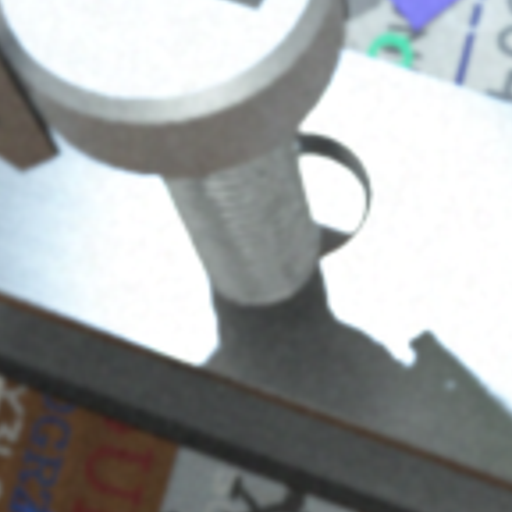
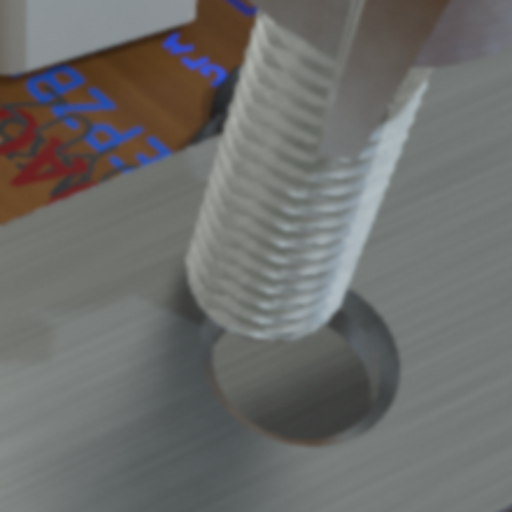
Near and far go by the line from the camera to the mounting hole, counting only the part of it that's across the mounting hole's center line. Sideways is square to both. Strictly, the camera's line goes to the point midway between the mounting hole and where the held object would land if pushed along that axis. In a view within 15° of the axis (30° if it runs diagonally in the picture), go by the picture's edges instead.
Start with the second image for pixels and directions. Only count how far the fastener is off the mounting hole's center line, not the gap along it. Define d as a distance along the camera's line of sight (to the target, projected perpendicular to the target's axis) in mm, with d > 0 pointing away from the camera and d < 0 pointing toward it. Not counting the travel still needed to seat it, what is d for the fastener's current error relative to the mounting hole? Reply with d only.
9

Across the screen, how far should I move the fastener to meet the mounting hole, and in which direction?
8 mm to the right

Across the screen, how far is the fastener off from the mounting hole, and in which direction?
8 mm to the left
